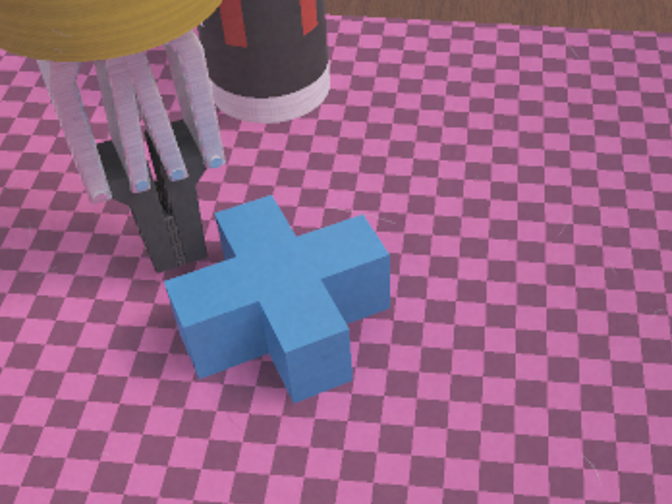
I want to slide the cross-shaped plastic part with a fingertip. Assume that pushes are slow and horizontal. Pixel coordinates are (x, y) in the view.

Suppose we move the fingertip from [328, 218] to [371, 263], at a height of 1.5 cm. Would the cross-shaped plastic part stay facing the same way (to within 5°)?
No
